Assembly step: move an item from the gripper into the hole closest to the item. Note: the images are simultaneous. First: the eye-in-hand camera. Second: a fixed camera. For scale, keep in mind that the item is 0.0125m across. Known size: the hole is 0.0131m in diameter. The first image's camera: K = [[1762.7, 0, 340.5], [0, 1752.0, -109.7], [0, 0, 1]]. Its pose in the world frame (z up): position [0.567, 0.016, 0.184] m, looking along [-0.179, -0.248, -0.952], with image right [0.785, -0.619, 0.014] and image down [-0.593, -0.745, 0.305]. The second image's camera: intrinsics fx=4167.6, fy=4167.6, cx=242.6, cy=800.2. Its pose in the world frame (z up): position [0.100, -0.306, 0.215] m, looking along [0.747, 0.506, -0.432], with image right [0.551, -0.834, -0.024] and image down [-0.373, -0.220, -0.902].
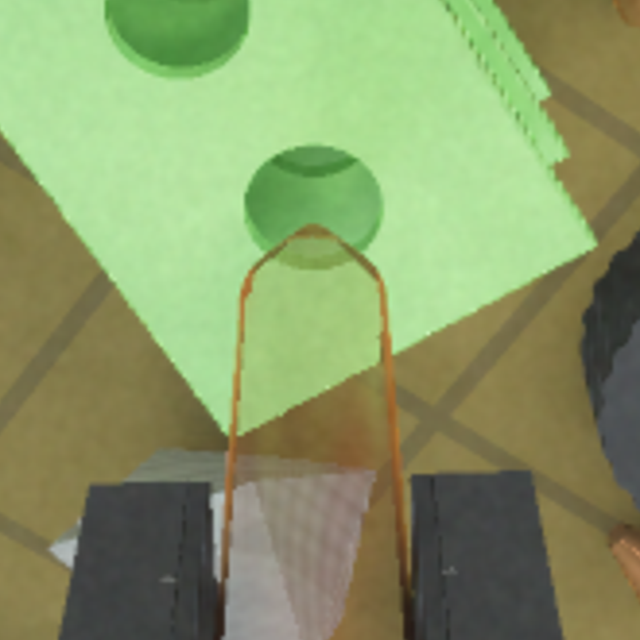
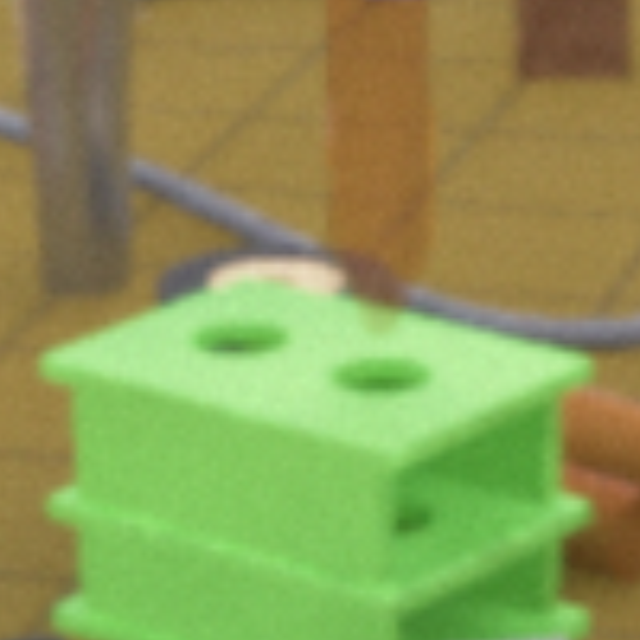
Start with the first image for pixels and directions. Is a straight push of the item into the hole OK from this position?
Yes. It's lined up and straight, so guide it straight in.
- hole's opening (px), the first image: (313, 208)
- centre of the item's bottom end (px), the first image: (313, 238)
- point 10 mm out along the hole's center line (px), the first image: (313, 262)
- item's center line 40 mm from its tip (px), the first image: (314, 525)
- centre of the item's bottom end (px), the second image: (380, 332)
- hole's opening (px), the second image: (381, 375)
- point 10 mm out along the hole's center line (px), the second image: (380, 298)
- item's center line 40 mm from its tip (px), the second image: (377, 15)
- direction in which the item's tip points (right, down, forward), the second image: [0.02, 0.90, 0.43]
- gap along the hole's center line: 0.0057 m
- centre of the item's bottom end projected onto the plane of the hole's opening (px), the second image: (381, 375)
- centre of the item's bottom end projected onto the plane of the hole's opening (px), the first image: (313, 208)
